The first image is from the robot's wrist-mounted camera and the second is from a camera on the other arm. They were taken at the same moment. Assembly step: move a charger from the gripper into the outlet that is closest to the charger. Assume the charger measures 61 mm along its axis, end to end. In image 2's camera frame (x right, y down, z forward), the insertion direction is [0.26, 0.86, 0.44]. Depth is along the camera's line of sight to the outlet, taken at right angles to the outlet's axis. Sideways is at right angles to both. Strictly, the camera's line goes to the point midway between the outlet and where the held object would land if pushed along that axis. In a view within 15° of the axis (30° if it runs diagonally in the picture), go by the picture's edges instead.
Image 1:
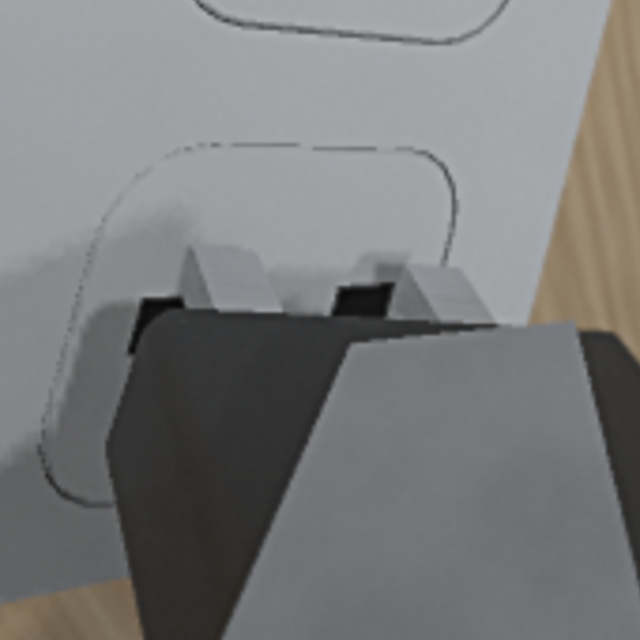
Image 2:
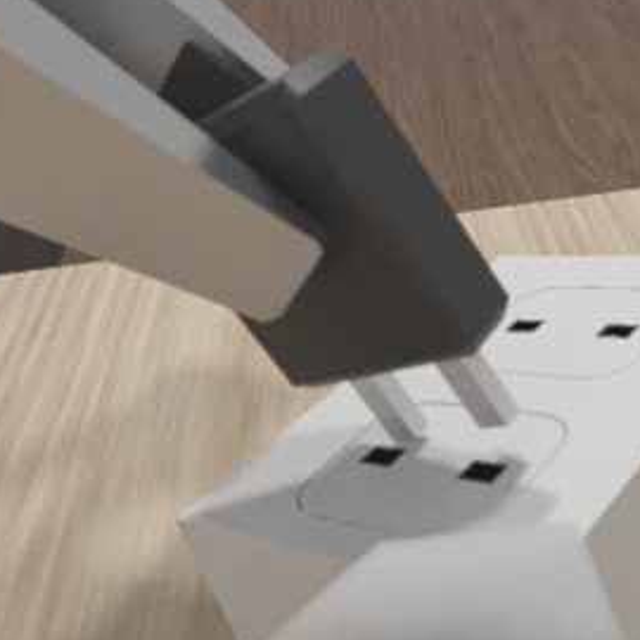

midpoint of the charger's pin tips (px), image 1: (325, 273)
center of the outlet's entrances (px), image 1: (271, 316)
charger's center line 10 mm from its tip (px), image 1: (357, 336)
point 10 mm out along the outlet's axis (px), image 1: (325, 367)
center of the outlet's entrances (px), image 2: (430, 463)
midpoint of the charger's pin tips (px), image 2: (455, 428)
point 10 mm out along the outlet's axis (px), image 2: (411, 413)
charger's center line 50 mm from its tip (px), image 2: (272, 176)
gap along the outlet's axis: 3.5 mm
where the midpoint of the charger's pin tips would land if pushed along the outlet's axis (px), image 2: (461, 445)
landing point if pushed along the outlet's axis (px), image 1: (306, 257)
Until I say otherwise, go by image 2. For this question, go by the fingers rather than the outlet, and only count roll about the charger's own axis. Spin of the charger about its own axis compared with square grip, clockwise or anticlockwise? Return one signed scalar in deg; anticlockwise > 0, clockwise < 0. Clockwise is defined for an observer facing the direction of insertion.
-28
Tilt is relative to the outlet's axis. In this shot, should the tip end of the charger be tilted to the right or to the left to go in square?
It should be tilted to the left.
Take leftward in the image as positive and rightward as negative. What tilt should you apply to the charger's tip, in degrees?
15°
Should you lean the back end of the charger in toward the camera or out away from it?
toward
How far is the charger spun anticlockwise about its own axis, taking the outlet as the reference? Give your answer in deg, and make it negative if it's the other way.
1
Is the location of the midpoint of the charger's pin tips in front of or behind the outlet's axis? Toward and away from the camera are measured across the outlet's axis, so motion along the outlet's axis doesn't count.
behind
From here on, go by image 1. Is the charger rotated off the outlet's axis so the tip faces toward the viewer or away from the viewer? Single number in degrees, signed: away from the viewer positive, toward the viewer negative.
7
